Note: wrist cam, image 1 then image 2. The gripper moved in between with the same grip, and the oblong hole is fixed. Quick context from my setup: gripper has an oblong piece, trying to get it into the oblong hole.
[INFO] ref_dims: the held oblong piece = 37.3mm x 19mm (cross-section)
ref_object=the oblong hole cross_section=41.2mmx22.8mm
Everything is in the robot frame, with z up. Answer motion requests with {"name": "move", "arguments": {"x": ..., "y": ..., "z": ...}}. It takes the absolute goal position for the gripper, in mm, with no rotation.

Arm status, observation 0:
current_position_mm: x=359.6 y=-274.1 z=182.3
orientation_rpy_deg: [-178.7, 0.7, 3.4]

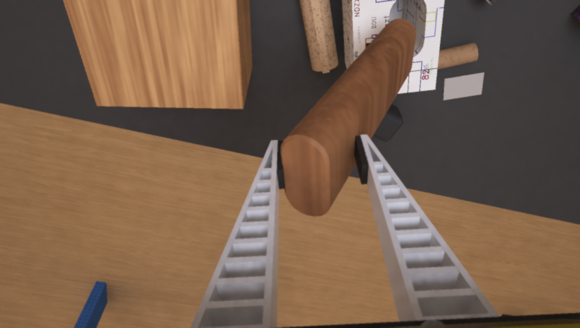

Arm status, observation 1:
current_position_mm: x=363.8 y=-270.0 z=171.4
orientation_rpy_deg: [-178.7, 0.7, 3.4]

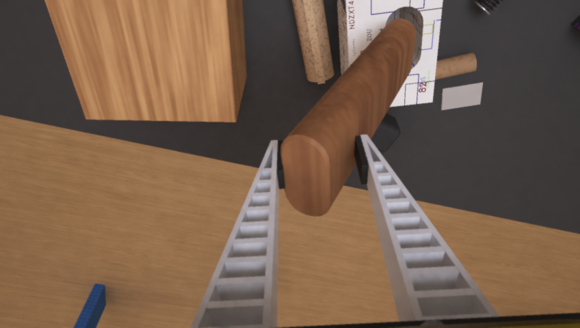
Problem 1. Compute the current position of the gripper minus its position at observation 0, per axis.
x=4.2 y=4.1 z=-10.9
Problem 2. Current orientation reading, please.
[-178.7, 0.7, 3.4]
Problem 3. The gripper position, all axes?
x=363.8 y=-270.0 z=171.4
